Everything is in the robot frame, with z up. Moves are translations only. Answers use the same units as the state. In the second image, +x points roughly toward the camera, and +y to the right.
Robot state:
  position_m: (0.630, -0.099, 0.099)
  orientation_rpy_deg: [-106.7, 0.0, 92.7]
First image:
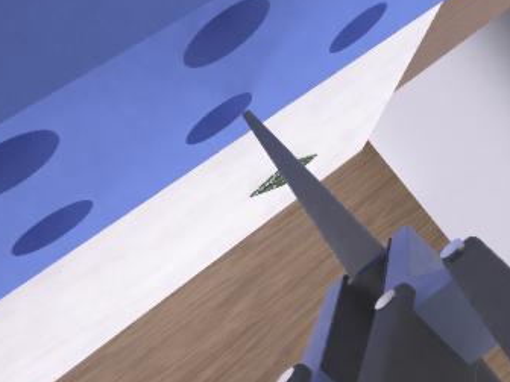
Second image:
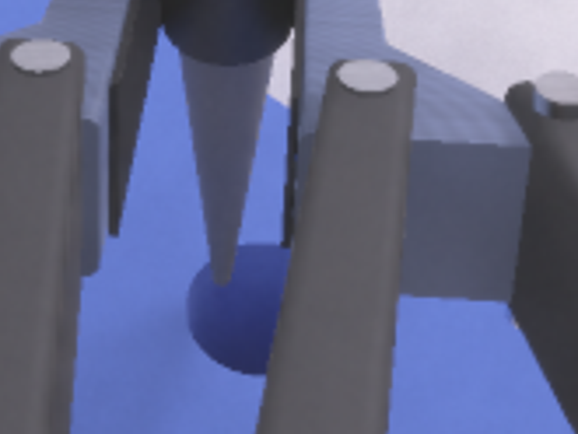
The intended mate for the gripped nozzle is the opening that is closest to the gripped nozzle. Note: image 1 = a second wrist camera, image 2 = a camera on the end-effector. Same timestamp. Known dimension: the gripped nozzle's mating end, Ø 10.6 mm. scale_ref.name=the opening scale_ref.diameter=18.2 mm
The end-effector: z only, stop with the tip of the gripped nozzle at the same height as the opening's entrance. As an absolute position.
(0.630, -0.099, 0.097)
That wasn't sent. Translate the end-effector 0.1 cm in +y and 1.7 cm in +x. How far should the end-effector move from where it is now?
(0.017, 0.001, 0.000)
